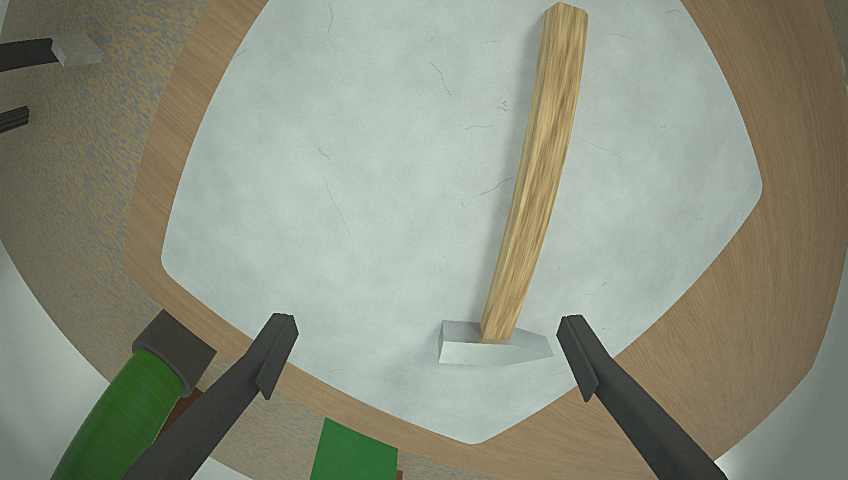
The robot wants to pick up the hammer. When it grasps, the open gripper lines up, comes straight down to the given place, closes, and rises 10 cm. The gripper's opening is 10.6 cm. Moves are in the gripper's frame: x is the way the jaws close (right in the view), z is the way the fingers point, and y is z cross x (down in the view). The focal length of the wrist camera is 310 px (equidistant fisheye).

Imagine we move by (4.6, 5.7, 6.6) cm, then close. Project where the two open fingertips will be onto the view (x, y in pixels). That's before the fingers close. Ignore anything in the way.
(417, 326) and (567, 321)

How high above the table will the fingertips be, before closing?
0.8 cm

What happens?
It's held firmly, and lifts cleanly.

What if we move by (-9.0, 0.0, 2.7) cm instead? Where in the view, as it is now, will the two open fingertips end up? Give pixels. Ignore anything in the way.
(180, 277) and (347, 288)
